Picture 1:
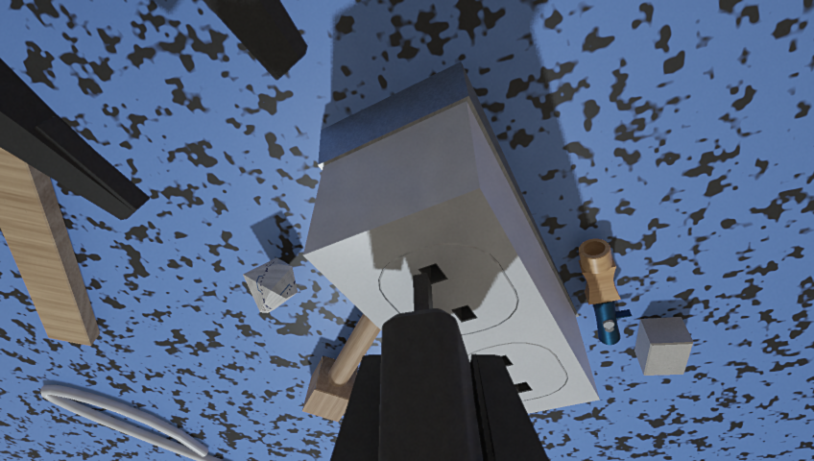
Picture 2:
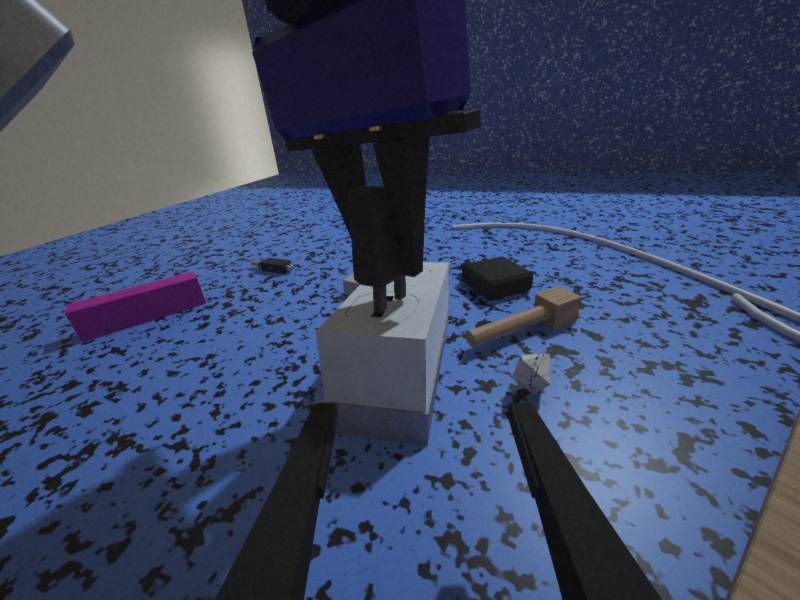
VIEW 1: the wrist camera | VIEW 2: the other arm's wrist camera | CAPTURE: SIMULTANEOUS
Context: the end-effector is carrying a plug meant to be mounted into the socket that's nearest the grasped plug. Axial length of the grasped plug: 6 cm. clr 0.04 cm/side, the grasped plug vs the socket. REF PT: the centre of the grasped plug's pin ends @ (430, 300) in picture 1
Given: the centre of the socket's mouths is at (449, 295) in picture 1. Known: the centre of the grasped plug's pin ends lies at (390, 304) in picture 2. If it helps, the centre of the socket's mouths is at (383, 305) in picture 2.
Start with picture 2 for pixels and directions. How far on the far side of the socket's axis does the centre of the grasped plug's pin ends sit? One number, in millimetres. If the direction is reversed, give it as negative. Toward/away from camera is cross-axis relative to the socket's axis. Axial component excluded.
-4.3
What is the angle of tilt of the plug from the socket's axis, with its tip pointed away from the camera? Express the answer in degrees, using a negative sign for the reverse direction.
-3
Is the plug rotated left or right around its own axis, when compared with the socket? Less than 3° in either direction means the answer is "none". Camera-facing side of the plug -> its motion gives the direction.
left
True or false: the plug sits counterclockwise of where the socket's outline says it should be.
False.
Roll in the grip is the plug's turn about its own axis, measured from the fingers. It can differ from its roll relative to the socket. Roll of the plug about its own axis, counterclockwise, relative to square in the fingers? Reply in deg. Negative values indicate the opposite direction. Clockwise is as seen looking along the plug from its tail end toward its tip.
14
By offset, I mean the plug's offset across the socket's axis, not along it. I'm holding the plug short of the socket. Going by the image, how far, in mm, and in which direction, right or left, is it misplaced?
4.0 mm, right
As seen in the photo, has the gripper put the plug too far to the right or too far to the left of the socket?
It has put it too far to the right.
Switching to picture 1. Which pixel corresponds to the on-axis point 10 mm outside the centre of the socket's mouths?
(451, 324)
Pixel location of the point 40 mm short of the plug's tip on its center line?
(438, 446)
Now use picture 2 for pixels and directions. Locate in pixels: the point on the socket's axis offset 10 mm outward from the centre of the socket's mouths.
(382, 288)
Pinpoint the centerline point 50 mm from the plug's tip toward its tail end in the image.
(387, 206)
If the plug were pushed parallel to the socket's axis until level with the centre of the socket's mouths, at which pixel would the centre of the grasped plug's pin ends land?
(391, 308)
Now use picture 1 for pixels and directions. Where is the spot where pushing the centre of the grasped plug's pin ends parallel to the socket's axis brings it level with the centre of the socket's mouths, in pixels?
(430, 294)
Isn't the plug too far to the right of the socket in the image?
No
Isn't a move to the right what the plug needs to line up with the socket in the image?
Yes
